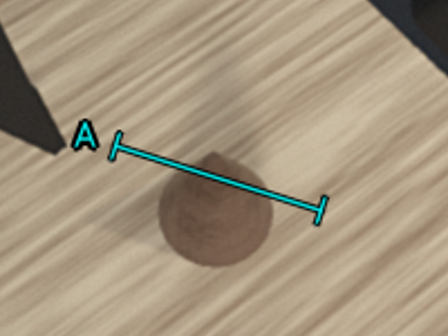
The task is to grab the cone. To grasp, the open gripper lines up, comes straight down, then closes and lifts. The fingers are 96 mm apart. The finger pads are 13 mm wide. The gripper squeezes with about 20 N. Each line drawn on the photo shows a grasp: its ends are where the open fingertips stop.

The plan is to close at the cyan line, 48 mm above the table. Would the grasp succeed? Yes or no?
Yes
